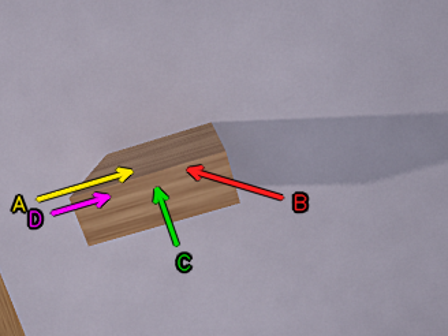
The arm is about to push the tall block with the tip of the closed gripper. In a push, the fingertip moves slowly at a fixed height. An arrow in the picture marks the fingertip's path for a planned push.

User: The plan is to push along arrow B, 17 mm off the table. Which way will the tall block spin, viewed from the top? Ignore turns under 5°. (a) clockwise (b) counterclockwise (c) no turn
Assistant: b
